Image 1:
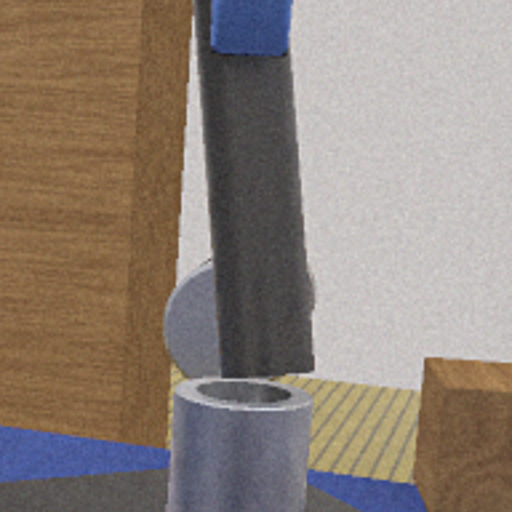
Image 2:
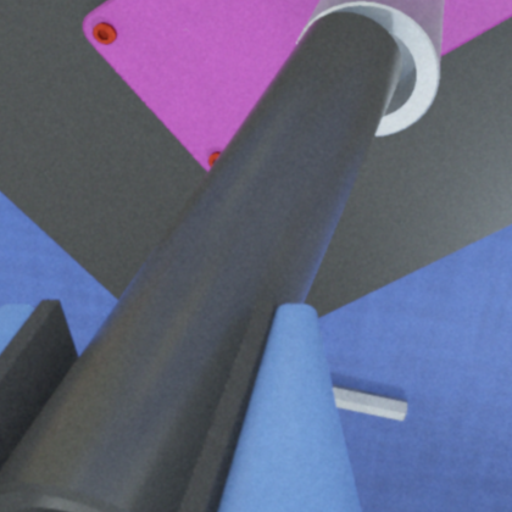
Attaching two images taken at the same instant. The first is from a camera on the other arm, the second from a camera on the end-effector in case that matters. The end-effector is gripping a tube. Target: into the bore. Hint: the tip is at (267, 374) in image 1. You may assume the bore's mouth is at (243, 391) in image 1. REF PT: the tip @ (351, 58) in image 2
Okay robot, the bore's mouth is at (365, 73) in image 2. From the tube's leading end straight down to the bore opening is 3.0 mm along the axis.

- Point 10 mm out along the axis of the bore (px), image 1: (247, 335)
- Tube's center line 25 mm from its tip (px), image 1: (257, 231)
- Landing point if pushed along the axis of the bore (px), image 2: (354, 50)
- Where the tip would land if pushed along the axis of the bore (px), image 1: (266, 391)
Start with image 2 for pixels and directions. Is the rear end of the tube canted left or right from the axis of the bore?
Left
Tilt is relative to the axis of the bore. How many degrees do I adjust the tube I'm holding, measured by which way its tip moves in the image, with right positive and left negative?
-5.9°
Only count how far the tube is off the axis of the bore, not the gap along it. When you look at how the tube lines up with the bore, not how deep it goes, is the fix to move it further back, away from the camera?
Yes
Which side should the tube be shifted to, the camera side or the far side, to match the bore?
The far side, 3.2 mm.
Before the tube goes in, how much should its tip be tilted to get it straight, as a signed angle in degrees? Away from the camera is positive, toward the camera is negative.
+11.1°
